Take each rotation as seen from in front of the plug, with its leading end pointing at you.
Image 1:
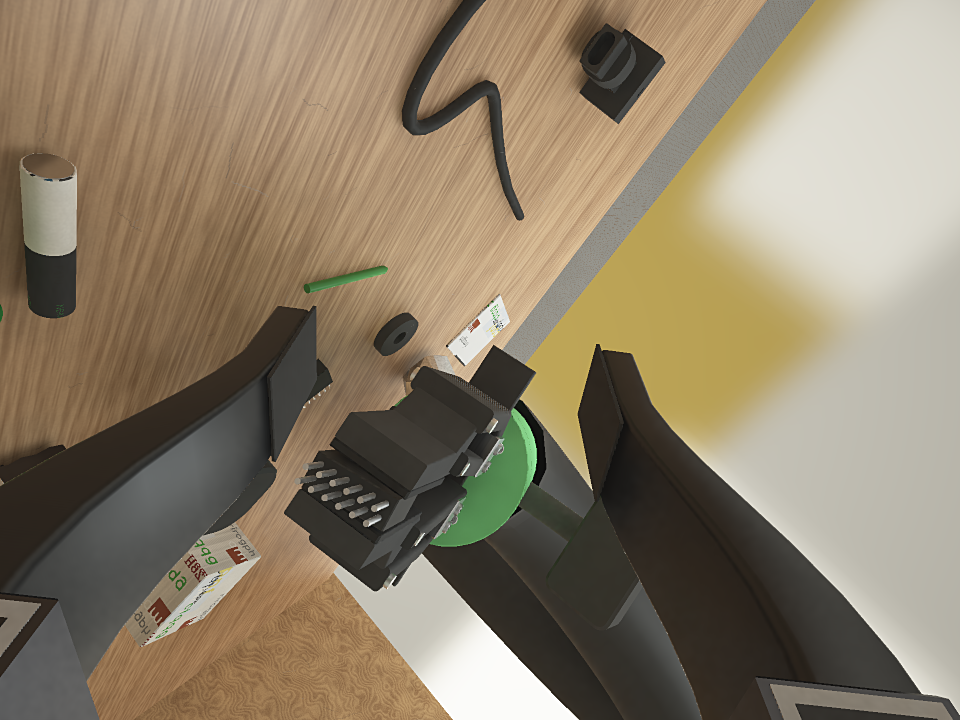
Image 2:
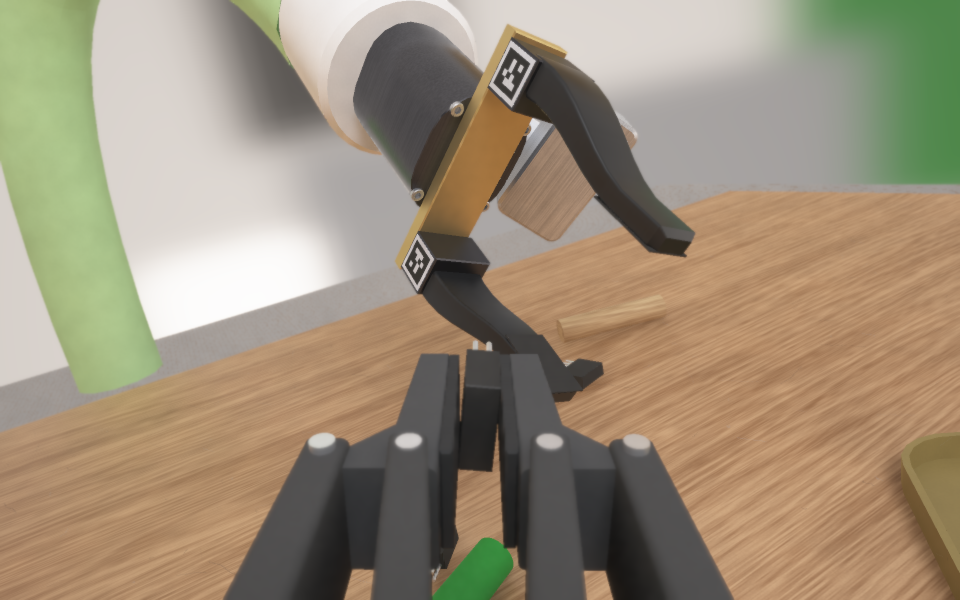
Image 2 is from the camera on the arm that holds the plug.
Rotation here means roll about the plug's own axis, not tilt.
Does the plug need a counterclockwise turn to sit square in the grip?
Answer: no

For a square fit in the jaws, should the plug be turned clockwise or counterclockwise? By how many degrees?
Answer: clockwise, 5.0°
